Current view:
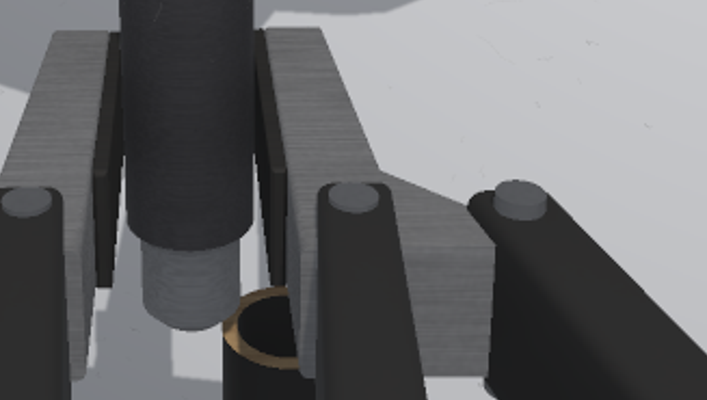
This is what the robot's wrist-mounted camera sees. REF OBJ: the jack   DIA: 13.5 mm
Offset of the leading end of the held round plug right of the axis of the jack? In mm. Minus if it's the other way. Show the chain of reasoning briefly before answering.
Leading end at (191, 310), jack at (288, 325)
Gap along the axis ≈ 2.4 mm
Pushed straight in, it lands at (192, 326)
Its miss has a component of 96.4 px left
Scale that way ≈ 7.63 px/mm
Offset = 96.4 / 7.63 = 12.6 mm
=> -12.6
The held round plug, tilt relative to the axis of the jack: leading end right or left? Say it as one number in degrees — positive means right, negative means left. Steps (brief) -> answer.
Leading end at (191, 310)
30 mm back along its center line: (188, 101)
If it were straight, that would be at (188, 101)
The difference has a component of 0.0 px right
At about 8.05 px/mm, that's 0.0 / 8.05 = 0.0 mm
Its tail end leans asin(0.0 / 30) = 0° that way
=> 0
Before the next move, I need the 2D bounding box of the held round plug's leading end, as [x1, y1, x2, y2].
[157, 290, 225, 331]
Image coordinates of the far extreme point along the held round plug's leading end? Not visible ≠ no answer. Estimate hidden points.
(192, 290)
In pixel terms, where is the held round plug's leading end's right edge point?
(225, 311)
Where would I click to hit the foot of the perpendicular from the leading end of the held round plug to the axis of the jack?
(288, 309)
